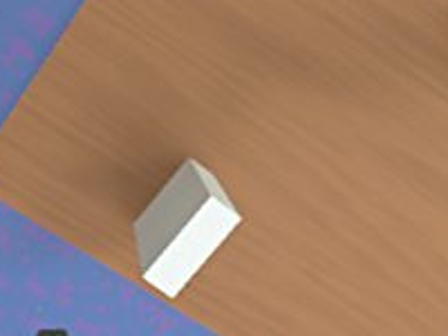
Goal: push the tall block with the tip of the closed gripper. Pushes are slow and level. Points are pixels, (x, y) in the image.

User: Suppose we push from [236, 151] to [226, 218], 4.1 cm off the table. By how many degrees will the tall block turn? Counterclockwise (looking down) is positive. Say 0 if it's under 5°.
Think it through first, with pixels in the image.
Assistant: In the image, it goes mostly down.
The center of mass is at [181, 221]. Projected to the push's height, it's at [184, 230].
The push's line passes right of the center of mass.
Pushing down, right of the center of mass, turns it clockwise.
Answer: -19
